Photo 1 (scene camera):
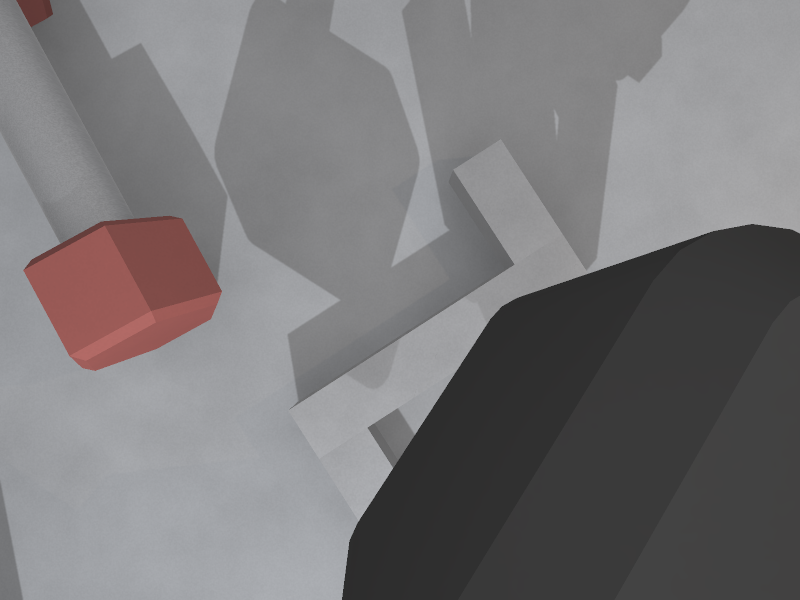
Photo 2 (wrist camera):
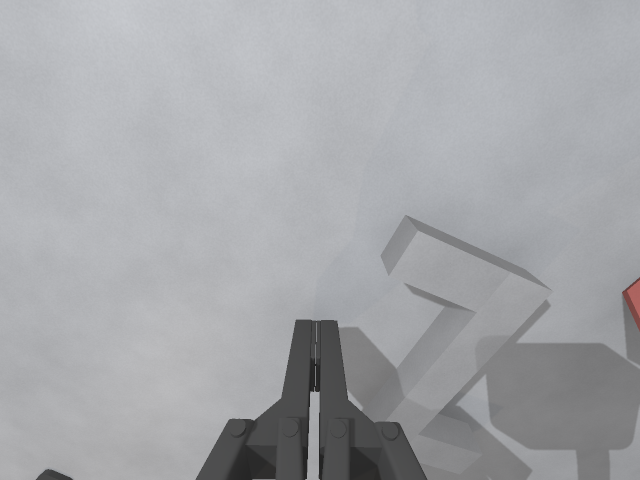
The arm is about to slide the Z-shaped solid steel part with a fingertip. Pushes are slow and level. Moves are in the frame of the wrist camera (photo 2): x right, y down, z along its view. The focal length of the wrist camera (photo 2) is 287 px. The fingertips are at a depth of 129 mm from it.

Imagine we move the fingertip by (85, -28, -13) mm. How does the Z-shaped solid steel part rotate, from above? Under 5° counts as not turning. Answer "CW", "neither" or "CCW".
CW

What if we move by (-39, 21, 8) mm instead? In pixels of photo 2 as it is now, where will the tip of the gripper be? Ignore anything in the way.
(234, 375)
